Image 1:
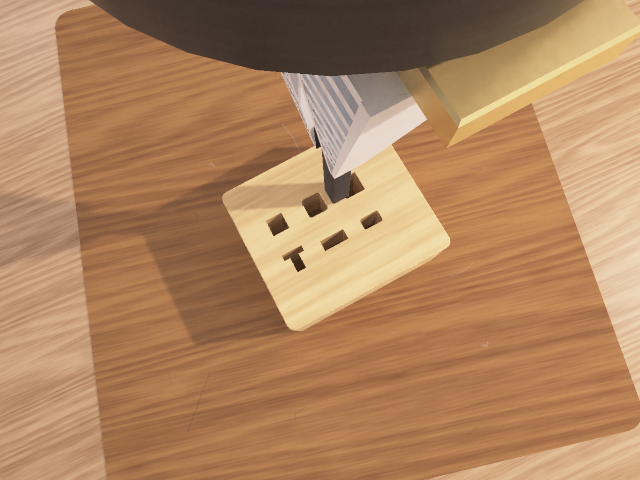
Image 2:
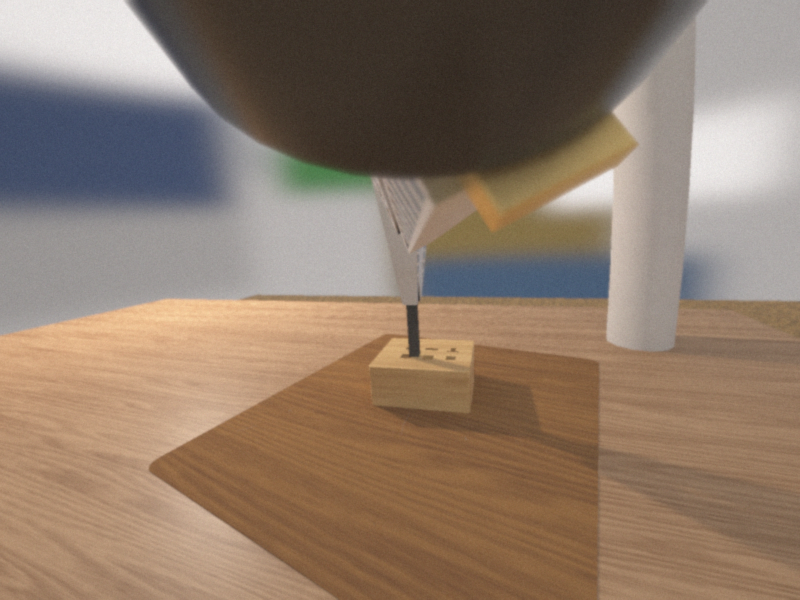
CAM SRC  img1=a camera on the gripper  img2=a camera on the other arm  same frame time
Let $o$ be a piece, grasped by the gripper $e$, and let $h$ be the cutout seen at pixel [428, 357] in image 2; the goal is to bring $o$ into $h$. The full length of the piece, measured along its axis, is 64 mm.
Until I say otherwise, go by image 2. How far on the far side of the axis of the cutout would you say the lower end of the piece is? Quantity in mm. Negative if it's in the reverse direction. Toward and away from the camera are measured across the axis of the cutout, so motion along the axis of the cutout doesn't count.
3
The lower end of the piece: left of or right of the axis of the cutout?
left
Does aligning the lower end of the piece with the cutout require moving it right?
yes
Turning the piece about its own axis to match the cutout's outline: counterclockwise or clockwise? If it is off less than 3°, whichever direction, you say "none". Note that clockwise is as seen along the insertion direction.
none
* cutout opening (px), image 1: [314, 204]
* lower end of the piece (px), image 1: [336, 192]
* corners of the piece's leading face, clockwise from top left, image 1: [324, 188], [340, 180], [349, 195], [333, 204]
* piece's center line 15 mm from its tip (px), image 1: [336, 181]
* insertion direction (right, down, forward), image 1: [0.04, 0.21, 0.98]
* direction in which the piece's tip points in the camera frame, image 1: [0.04, 0.21, 0.98]
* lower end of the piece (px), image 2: [414, 355]
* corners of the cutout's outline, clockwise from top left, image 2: [423, 354], [434, 355], [432, 359], [421, 358]
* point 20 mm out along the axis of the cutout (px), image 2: [427, 335]
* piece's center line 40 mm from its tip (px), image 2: [412, 310]
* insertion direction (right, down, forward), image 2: [0.06, 0.98, 0.21]
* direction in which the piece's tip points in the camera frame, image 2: [0.06, 0.98, 0.21]
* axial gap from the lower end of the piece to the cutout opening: 1 mm
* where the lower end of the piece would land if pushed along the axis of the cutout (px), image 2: [414, 356]
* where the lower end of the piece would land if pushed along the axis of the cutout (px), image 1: [336, 193]
